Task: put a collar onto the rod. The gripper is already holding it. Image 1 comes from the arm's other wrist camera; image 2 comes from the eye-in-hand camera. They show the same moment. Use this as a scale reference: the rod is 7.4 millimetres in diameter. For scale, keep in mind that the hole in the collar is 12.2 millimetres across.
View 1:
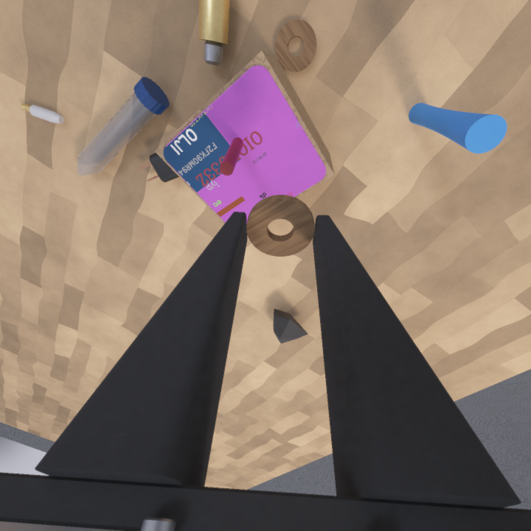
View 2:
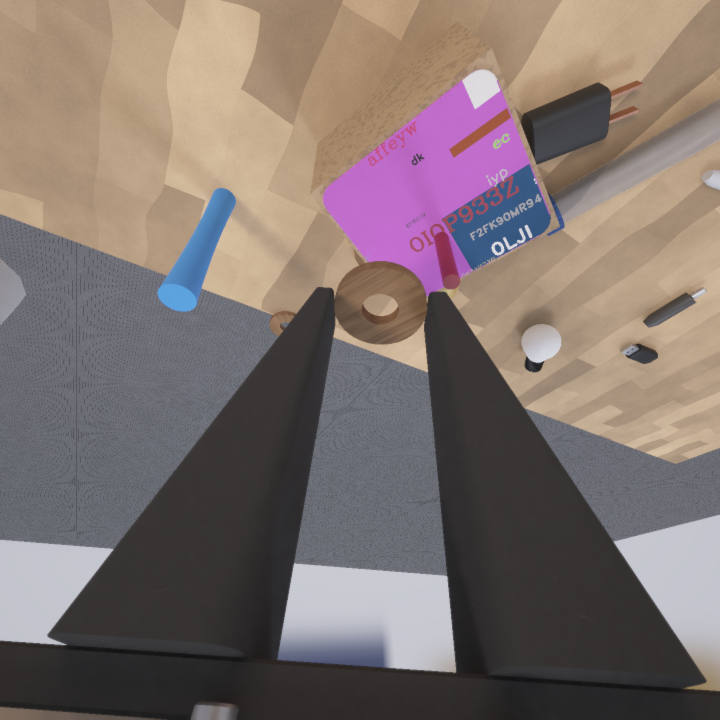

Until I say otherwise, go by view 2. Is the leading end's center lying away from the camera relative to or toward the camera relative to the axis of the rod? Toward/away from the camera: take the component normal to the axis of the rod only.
toward

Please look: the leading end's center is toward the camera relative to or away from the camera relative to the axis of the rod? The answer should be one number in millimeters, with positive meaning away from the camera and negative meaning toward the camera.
-18
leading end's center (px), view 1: (280, 224)
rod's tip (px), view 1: (226, 168)
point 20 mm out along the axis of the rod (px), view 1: (219, 185)
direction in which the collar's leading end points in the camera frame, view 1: [0.04, -0.65, 0.76]
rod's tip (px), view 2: (451, 282)
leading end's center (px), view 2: (380, 301)
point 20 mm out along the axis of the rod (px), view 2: (458, 309)
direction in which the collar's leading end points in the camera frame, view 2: [0.07, -0.67, 0.74]
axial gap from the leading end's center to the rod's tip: 34 mm
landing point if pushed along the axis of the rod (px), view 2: (382, 254)
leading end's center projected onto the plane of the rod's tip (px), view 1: (281, 191)
